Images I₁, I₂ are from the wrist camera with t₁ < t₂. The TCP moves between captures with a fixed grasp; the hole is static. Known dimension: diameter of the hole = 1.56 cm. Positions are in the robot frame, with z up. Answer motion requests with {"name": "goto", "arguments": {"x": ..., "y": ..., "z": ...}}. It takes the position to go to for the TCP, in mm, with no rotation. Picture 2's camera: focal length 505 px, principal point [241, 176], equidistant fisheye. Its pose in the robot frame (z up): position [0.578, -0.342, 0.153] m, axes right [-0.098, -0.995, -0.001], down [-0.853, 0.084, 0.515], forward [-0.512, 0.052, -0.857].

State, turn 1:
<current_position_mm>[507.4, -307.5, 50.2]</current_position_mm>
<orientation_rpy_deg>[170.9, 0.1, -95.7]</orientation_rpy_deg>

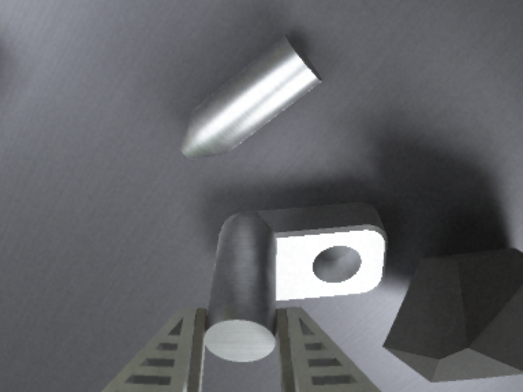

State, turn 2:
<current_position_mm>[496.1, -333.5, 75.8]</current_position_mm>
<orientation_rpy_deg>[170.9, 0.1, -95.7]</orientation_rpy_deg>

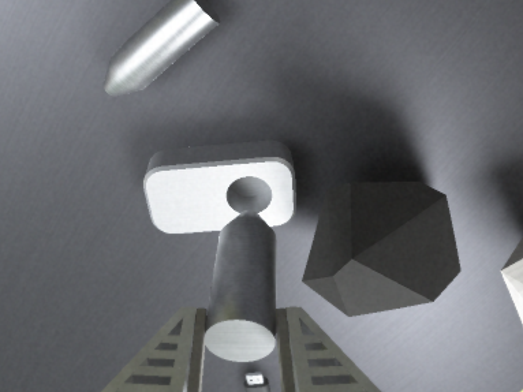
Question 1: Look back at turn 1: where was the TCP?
[507.4, -307.5, 50.2]
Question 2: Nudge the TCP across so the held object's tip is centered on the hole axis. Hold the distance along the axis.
{"name": "goto", "arguments": {"x": 482.2, "y": -332.6, "z": 75.8}}
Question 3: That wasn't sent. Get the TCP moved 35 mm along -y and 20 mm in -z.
{"name": "goto", "arguments": {"x": 496.1, "y": -368.5, "z": 55.8}}
